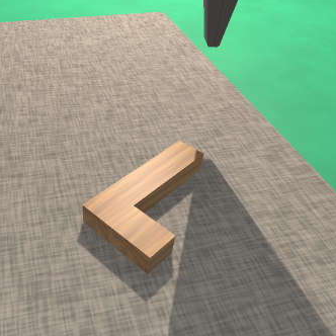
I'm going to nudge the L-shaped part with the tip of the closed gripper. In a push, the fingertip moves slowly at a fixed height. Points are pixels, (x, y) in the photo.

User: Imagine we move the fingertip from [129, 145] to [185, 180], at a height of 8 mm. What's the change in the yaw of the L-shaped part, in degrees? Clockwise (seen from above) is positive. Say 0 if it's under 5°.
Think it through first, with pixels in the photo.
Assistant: In the photo, it goes mostly right.
The center of mass is at [145, 197].
The push's line passes above the center of mass.
Pushing right, above the center of mass, turns it clockwise.
Answer: 34
